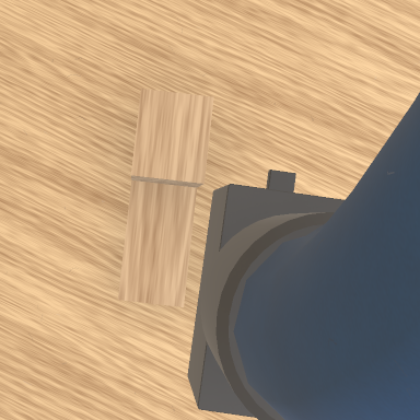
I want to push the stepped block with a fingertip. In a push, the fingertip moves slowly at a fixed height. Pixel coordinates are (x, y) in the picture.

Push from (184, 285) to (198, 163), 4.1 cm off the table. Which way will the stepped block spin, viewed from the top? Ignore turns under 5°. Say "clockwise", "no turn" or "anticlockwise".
anticlockwise
